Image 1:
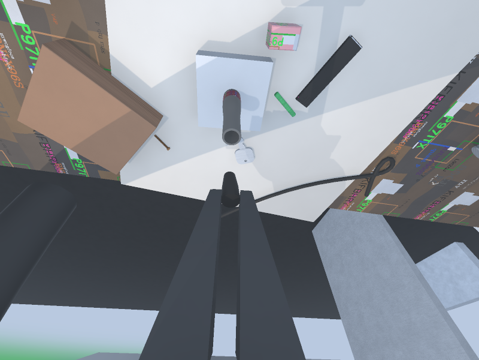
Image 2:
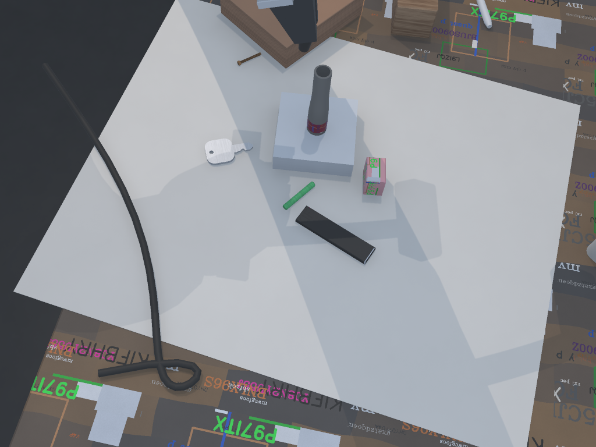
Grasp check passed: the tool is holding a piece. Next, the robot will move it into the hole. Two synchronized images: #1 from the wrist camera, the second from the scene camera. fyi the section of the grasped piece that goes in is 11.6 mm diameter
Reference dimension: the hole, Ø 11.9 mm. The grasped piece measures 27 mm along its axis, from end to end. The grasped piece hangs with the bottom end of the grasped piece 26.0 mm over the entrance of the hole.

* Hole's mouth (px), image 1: (231, 137)
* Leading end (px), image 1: (229, 176)
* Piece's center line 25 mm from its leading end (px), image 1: (230, 199)
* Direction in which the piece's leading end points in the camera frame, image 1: [-0.05, -0.61, 0.79]
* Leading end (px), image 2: (303, 47)
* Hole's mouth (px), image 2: (323, 71)
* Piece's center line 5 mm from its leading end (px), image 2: (304, 43)
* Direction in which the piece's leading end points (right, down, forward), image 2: [-0.13, 0.41, 0.90]
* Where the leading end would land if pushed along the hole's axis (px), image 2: (302, 69)
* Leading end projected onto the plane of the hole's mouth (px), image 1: (229, 155)

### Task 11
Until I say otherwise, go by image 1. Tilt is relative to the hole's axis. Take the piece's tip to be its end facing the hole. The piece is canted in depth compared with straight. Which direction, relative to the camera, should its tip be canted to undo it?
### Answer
Toward the camera

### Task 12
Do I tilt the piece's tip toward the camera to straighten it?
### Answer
Yes.

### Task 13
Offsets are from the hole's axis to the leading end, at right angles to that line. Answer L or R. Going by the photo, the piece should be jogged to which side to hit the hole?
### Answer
R

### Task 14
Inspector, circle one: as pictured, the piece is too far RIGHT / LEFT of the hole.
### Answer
Left

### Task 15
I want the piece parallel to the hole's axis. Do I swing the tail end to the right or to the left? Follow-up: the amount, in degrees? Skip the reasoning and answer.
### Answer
Left, 2°

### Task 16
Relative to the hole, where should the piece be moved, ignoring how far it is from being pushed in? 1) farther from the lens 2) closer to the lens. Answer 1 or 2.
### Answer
2
